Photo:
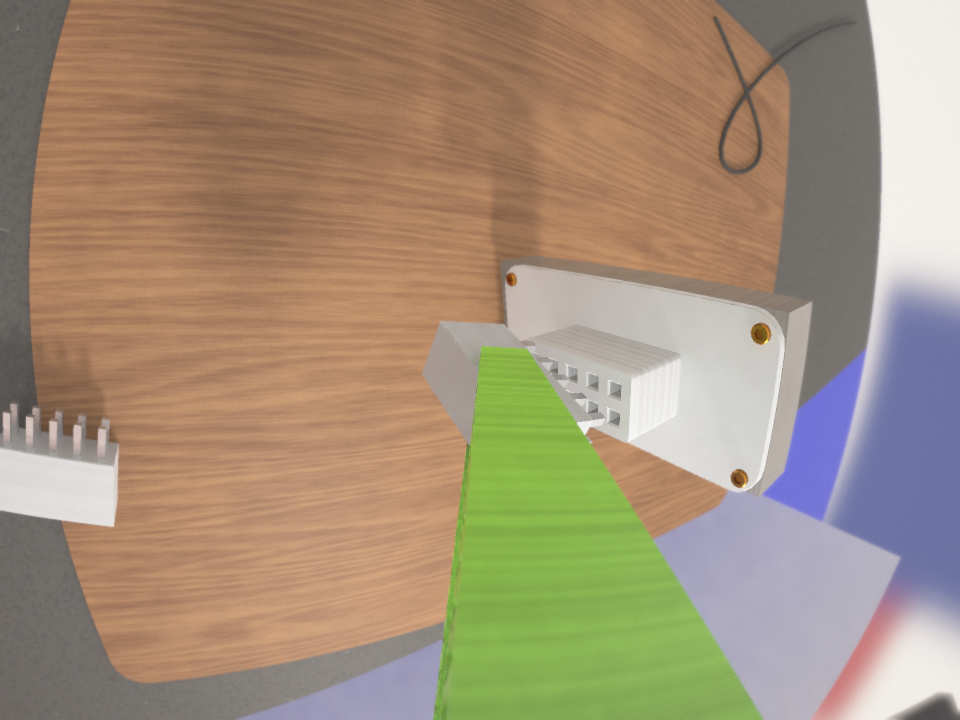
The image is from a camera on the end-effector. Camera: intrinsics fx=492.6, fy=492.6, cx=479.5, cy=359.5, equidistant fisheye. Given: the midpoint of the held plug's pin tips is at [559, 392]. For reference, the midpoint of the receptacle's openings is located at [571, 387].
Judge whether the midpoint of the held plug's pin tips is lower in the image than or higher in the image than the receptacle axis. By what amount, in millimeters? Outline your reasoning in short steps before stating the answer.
Leading end at [559, 392], receptacle at [571, 387]
Gap along the axis ≈ 4.6 mm
Pushed straight in, it lands at [571, 387]
Its miss has a component of 0.2 px down in the image
Scale that way ≈ 3.56 px/mm
Offset = 0.2 / 3.56 = 0.1 mm
Answer: lower, 0.1 mm
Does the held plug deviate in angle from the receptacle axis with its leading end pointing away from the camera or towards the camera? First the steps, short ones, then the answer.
If it were straight, the held plug would be seen about 53° from end-on
It's seen about 45° from end-on
Its back end leans 53 - 45 = 8° towards the camera, so its leading end points away from the camera
Answer: away
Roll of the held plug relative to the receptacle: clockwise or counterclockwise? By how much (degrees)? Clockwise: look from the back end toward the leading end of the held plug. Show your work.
Across its leading end, its midline runs from [551, 406] to [567, 376]
Matched to the receptacle, that would run from [555, 409] to [562, 373]
So it's rolled about 22° clockwise
Answer: clockwise, 22 degrees
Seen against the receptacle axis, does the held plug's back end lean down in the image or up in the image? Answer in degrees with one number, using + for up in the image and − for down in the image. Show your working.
Leading end at [559, 392]
30 mm back along its center line: [468, 397]
If it were straight, that would be at [466, 426]
The difference has a component of 26.6 px up in the image
At about 4.15 px/mm, that's 26.6 / 4.15 = 6.4 mm
Its back end leans asin(6.4 / 30) = 12° that way, so its leading end points down in the image
Answer: 12
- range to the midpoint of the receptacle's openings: 13.9 cm
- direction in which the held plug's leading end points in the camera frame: [0.81, 0.00, 0.58]
